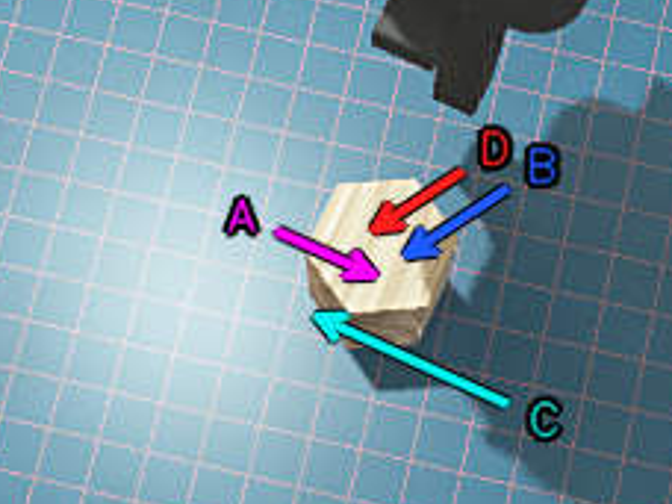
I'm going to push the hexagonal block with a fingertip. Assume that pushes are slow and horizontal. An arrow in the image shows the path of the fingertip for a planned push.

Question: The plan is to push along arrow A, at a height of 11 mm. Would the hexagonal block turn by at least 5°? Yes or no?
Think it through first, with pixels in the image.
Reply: The push goes from (279, 232) to (372, 274).
In the image, it goes mostly right.
The center of mass is at (379, 268). Projected to the push's height, it's at (378, 277).
The push's line passes through the center of mass.
Pushing right, through the center of mass, slides it with almost no turn.
Answer: No
